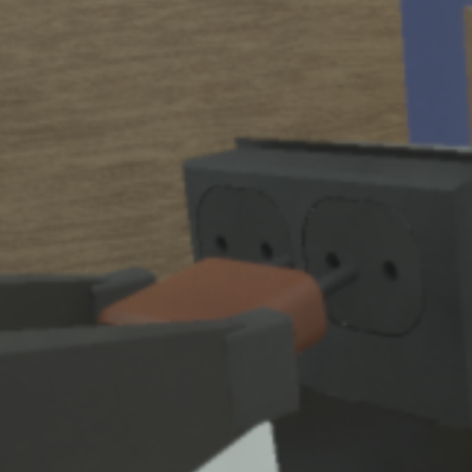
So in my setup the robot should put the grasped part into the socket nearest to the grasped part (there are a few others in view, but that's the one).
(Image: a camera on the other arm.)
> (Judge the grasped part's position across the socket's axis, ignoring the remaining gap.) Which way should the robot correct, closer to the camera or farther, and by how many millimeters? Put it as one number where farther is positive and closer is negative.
-4.5 mm
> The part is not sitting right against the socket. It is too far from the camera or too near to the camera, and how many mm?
Too far from the camera, by 4.5 mm.
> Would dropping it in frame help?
Yes
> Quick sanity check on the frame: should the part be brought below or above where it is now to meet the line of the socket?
Below
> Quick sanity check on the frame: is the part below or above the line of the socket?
Above
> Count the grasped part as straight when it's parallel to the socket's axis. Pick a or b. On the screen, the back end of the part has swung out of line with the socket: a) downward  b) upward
a
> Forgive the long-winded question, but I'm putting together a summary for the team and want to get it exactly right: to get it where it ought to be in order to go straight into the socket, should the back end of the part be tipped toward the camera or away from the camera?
Away
